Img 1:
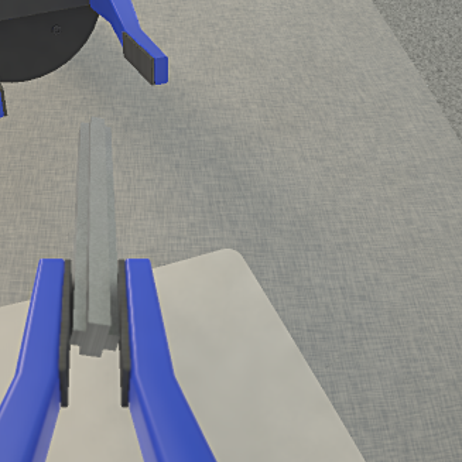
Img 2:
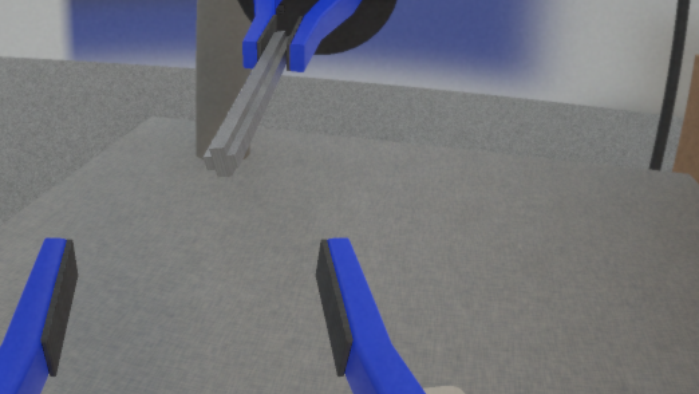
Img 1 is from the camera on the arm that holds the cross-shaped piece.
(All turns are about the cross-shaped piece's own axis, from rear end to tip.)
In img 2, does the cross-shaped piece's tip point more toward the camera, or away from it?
Toward

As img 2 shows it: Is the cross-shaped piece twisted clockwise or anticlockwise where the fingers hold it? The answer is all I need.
Anticlockwise

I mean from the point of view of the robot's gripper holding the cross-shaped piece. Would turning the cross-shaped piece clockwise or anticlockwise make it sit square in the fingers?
Anticlockwise
